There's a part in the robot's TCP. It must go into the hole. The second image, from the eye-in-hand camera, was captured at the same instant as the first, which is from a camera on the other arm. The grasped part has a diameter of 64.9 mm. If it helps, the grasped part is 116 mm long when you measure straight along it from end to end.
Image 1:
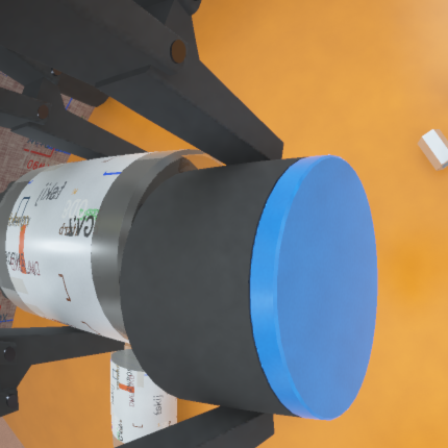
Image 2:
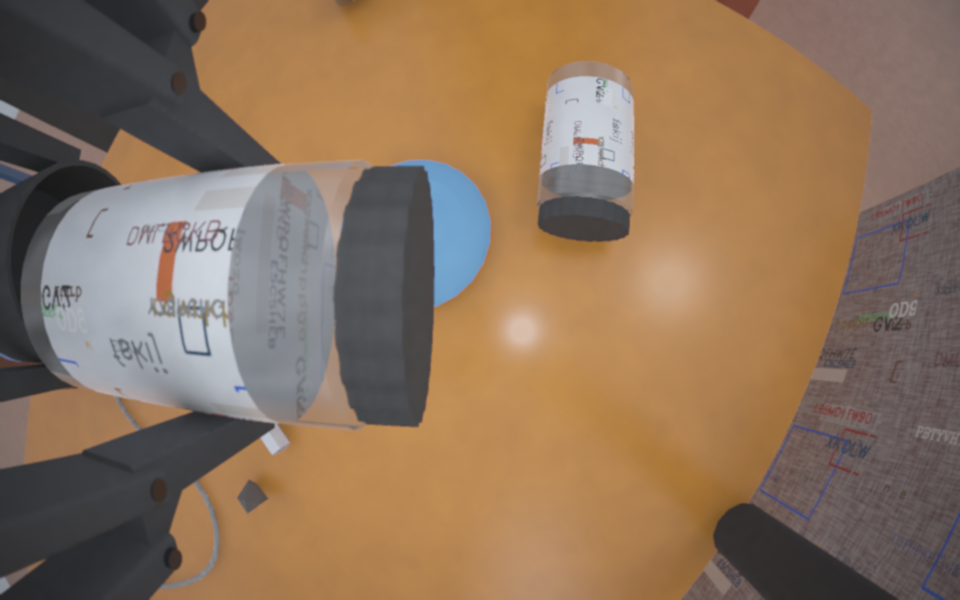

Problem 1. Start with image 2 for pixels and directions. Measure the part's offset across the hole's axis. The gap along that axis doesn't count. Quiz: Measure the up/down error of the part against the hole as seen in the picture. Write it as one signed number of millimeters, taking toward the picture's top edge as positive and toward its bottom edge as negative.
-10 mm

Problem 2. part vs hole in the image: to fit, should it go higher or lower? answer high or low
high

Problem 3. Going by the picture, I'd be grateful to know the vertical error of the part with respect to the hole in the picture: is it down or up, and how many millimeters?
Down, 10 mm

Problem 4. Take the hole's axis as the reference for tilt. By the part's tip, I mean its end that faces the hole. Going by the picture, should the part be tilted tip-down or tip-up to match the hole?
tip-down

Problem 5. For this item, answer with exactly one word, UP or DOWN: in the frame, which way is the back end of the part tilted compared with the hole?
DOWN
